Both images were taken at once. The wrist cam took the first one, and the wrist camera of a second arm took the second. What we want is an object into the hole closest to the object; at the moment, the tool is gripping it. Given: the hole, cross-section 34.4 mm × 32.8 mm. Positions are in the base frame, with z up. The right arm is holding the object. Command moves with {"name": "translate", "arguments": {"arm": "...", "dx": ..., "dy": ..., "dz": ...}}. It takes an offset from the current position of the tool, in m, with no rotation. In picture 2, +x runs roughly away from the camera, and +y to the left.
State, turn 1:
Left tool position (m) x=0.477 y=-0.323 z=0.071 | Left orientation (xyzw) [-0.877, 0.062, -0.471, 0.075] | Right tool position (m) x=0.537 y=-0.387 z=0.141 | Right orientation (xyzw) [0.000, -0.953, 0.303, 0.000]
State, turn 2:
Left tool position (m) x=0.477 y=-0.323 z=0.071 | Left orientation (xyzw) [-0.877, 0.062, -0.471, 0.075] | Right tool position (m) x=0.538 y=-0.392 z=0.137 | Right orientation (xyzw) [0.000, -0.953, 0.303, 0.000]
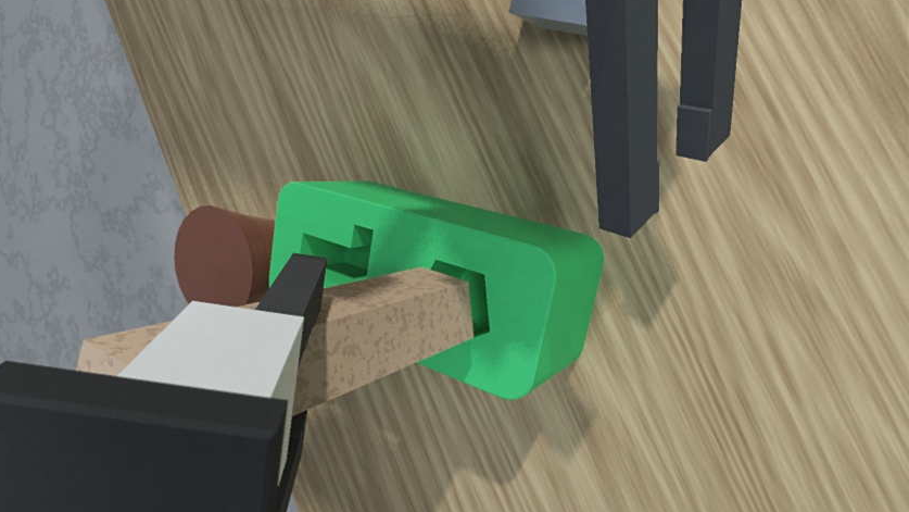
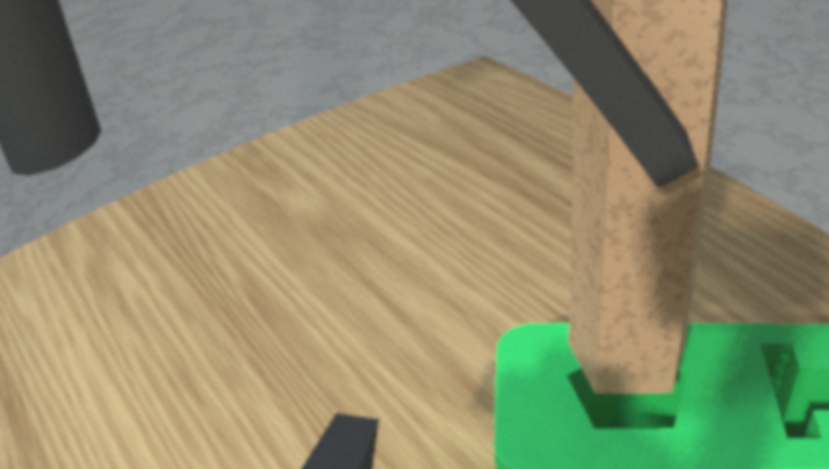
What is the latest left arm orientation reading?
[-0.877, 0.062, -0.471, 0.075]
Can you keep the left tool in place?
{"name": "translate", "arguments": {"arm": "left", "dx": 0.000, "dy": 0.000, "dz": 0.000}}
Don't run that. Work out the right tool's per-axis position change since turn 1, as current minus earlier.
x=0.001 y=-0.005 z=-0.004
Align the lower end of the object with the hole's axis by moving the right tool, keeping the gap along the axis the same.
{"name": "translate", "arguments": {"arm": "right", "dx": 0.000, "dy": -0.001, "dz": 0.000}}
